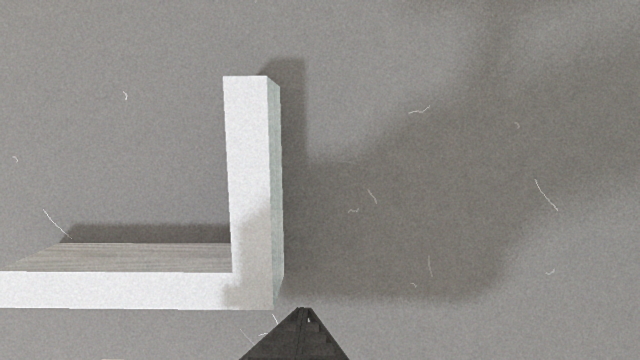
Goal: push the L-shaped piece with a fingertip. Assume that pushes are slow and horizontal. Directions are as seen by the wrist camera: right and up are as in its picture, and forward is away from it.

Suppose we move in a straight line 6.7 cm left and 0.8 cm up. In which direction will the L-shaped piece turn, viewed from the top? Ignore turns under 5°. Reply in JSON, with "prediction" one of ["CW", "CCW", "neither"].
{"prediction": "neither"}
